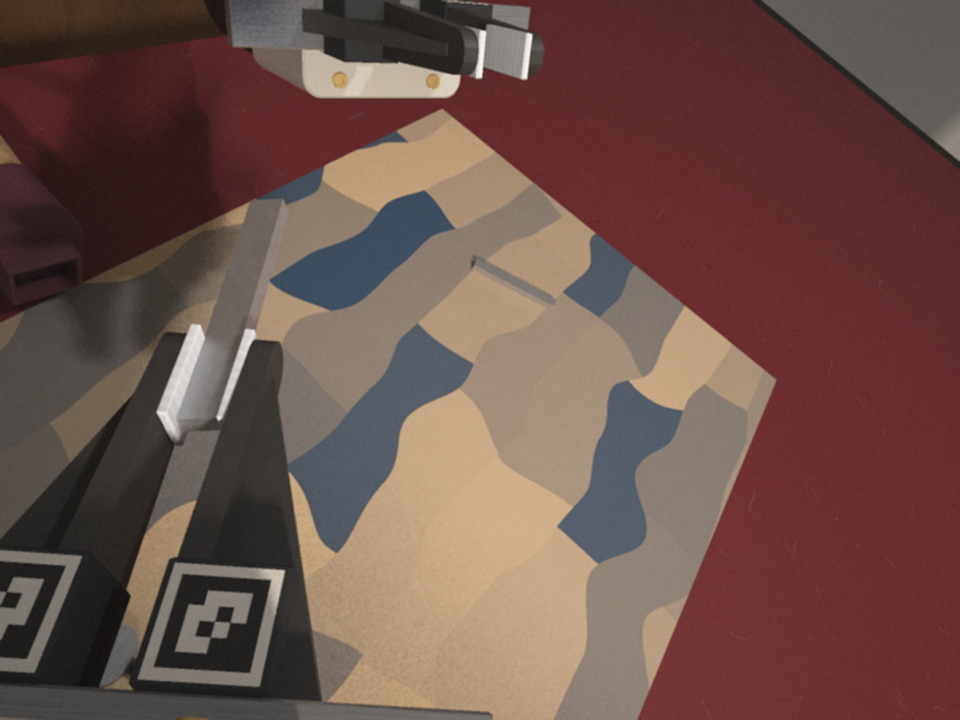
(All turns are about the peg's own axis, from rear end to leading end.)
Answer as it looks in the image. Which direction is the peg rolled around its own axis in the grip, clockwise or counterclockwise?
counterclockwise
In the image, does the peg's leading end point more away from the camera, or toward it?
away
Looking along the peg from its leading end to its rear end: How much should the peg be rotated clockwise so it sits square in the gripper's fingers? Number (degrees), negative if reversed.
-10
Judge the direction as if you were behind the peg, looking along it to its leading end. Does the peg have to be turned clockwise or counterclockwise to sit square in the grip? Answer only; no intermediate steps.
clockwise
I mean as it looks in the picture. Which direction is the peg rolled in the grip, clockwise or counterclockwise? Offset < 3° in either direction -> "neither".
counterclockwise
